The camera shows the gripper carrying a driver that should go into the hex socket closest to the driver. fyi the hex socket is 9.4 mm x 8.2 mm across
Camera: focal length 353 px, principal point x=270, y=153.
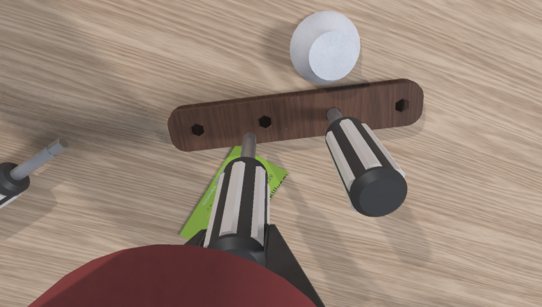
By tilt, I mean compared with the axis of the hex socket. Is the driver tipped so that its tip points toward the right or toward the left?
Its tip points toward the right.

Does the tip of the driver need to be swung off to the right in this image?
No.

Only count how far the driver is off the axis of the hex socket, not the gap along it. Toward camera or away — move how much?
7 mm toward the camera.

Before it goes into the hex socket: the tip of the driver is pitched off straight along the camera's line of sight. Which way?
Toward the lens

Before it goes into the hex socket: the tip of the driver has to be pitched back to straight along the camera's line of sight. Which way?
Away from the lens

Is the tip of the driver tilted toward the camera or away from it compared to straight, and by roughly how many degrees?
Toward the camera, 2°

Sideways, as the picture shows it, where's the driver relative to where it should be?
Too far left

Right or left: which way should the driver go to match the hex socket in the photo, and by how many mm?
Right, 10 mm
